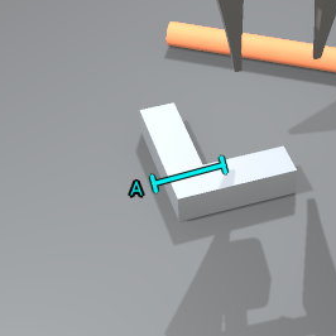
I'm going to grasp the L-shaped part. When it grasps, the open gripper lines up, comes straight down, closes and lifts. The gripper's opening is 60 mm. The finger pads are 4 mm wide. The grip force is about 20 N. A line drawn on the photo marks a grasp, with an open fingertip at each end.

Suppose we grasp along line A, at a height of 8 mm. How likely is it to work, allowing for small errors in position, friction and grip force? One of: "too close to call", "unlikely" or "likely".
likely
